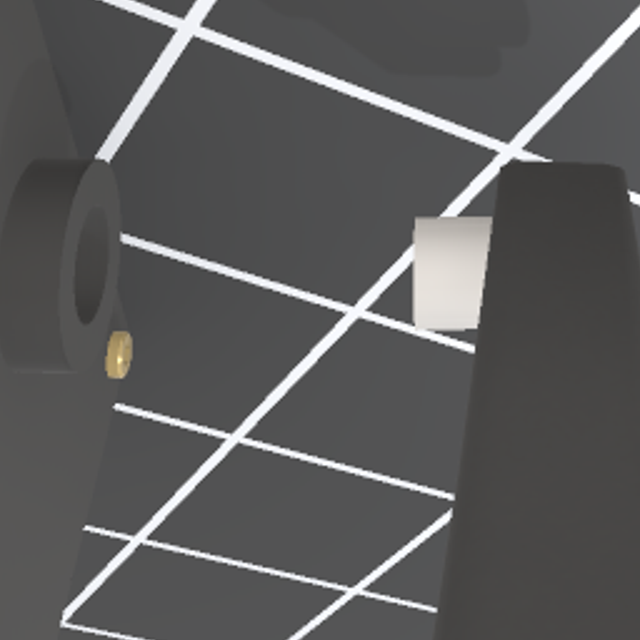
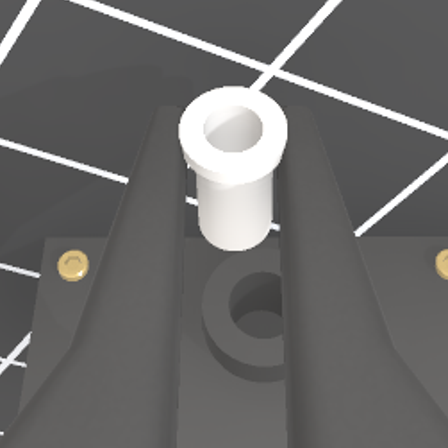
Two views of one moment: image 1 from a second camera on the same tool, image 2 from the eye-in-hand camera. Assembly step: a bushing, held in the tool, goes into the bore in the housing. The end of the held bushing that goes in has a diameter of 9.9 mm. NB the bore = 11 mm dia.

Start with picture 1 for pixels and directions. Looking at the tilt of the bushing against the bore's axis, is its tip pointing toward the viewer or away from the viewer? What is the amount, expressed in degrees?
1° toward
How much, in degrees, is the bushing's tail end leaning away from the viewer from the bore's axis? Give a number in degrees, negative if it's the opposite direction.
+1
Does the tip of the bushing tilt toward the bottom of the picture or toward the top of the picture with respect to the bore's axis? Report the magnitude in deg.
2° down
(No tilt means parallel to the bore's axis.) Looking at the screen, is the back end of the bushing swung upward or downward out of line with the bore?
upward
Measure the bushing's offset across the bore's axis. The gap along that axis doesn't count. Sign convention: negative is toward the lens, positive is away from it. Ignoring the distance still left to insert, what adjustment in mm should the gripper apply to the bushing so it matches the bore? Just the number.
5.5
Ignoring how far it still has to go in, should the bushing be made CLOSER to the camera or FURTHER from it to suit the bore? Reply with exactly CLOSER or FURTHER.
FURTHER
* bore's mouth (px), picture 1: [92, 264]
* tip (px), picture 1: [415, 273]
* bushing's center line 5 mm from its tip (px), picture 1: [471, 272]
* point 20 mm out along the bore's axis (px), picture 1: [309, 267]
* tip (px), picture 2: [235, 218]
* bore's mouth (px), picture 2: [263, 304]
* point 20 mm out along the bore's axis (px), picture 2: [265, 236]
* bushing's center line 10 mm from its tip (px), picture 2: [234, 172]
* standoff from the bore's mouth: 30.2 mm
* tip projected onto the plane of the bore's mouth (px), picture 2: [235, 325]
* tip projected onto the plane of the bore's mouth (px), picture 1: [74, 267]
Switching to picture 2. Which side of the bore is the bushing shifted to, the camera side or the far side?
The camera side, 3.5 mm.
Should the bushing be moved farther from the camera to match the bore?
Yes
